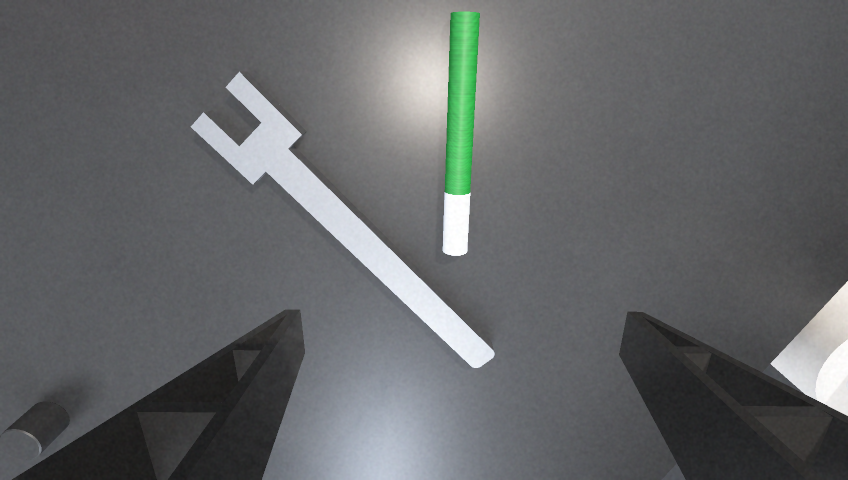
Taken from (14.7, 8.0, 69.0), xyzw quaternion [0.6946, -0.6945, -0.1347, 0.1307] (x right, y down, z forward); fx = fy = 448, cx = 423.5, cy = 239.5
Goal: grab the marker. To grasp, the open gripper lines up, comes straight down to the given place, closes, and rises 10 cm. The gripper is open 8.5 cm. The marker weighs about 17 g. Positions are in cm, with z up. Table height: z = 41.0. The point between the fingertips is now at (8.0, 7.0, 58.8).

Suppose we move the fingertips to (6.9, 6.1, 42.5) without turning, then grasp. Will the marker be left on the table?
Yes

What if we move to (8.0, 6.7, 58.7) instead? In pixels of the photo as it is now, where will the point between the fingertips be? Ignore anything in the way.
(474, 330)

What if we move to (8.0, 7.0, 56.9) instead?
(458, 297)
